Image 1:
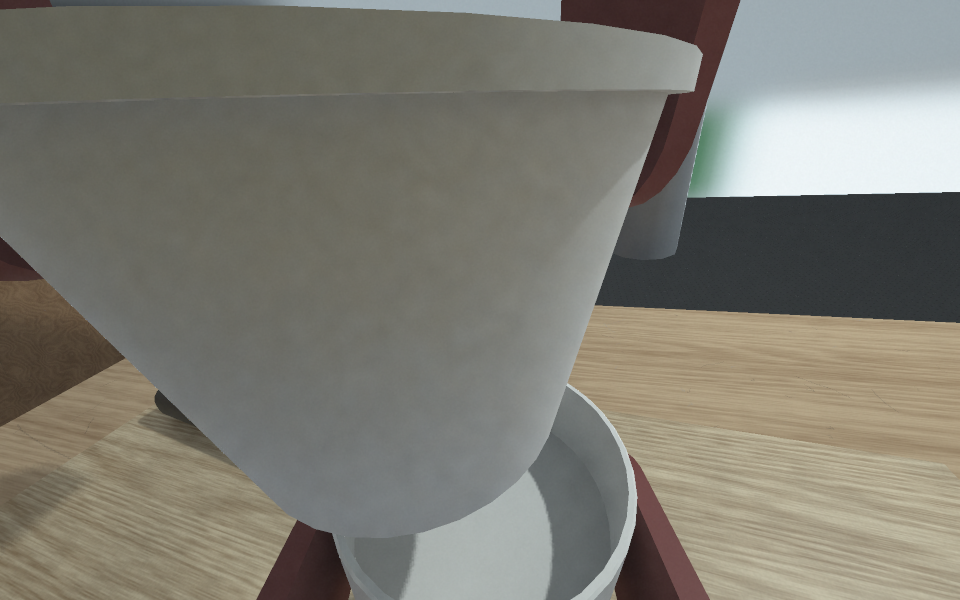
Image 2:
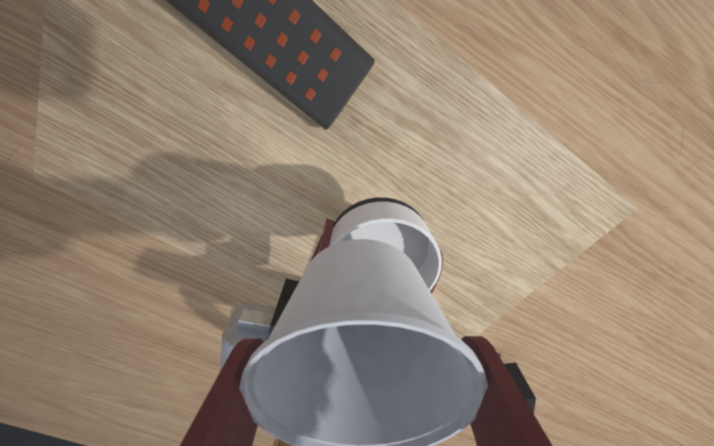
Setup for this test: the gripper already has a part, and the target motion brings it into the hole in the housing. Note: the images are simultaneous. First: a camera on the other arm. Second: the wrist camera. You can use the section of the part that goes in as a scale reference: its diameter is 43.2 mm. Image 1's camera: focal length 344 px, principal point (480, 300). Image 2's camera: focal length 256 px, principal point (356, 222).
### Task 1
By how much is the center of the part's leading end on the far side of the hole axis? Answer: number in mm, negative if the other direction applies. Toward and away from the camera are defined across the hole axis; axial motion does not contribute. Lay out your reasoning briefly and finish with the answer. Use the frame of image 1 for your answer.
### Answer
Image 1: leading end at (412, 385), hole at (481, 447)
Image 2: leading end at (361, 287), hole at (383, 270)
Let g be the gap along the axis, d the offset away from image 1's camera, and s the offset to the right in image 1
s ≈ -10.5 mm
In image 1 it looks 8.9 mm out along the axis: 0.63 g + 0.77 d + 0.1 s = 8.9
In image 2 it looks 4.8 mm out along the axis: 0.63 g - 0.73 d + 0.26 s = 4.8
Solving: g = 13.8 mm, d = 1.6 mm
So: +1.6
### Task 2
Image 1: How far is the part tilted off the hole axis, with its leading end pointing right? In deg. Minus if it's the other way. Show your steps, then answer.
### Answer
Leading end at (412, 385)
30 mm back along its center line: (379, 183)
If it were straight, that would be at (386, 181)
The difference has a component of 7.1 px left
At about 9.11 px/mm, that's 7.1 / 9.11 = 0.8 mm
Its tail end leans asin(0.8 / 30) = 2° that way, so its leading end points right
So: +2
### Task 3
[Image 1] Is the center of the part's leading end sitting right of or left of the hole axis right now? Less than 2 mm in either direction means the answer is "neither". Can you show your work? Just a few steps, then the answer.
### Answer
Leading end at (412, 385), hole at (481, 447)
Gap along the axis ≈ 14.0 mm
Pushed straight in, it lands at (420, 446)
Its miss has a component of 61.5 px left
Scale that way ≈ 5.83 px/mm
Offset = 61.5 / 5.83 = 10.5 mm
So: left
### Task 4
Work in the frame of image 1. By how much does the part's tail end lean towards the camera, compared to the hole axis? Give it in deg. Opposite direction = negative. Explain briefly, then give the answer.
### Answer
If it were straight, the part would be seen about 49° from end-on
It's seen about 48° from end-on
Its tail end leans 49 - 48 = 1° towards the camera, so its leading end points away from the camera
So: +1
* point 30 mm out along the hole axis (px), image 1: (481, 292)
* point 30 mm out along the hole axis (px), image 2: (394, 328)
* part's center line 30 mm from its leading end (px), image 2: (362, 365)
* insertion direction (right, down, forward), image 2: [-0.03, -0.46, 0.89]
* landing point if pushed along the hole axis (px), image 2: (359, 265)
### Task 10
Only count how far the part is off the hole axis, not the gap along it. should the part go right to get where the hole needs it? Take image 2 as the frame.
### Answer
yes
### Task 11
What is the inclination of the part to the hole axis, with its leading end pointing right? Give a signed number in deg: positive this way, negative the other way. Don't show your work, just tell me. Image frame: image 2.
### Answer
+2
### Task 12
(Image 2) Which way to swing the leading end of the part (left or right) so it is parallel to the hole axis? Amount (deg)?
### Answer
left, 2°
